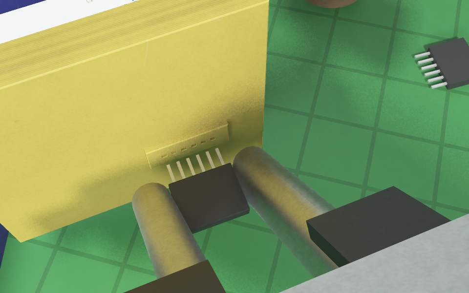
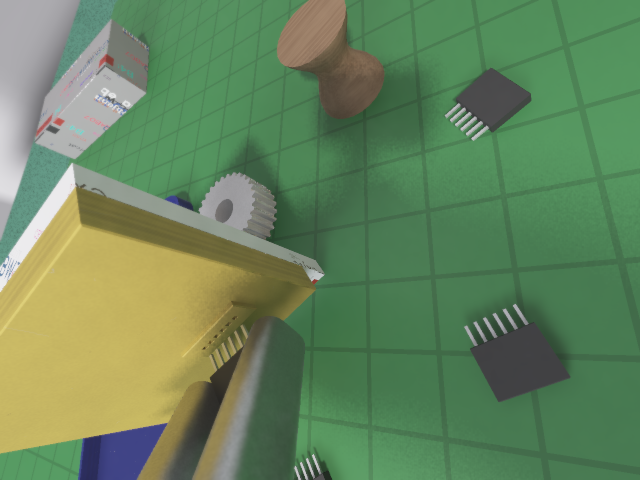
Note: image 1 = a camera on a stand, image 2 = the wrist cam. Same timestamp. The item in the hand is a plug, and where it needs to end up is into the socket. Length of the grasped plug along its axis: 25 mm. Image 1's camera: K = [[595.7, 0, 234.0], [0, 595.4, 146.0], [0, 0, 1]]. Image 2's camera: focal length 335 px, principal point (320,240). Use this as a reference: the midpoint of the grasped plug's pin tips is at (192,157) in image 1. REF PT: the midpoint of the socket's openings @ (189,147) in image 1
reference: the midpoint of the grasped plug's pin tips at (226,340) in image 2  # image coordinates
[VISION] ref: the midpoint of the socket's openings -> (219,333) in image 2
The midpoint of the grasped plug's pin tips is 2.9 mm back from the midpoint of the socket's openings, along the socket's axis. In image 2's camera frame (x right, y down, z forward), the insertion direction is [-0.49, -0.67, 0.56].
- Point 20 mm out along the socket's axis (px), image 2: (239,383)
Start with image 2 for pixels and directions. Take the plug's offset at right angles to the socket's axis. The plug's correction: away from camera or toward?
Toward the camera.
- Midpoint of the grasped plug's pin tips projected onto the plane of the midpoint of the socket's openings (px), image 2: (223,333)
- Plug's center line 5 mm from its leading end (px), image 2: (231,352)
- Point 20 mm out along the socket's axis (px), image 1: (209,197)
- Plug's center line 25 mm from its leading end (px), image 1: (218,222)
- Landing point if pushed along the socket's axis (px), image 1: (189,150)
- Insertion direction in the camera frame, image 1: [-0.37, -0.82, 0.44]
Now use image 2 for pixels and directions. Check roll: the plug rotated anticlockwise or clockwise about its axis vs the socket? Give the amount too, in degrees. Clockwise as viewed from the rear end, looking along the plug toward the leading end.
Clockwise, 1 deg
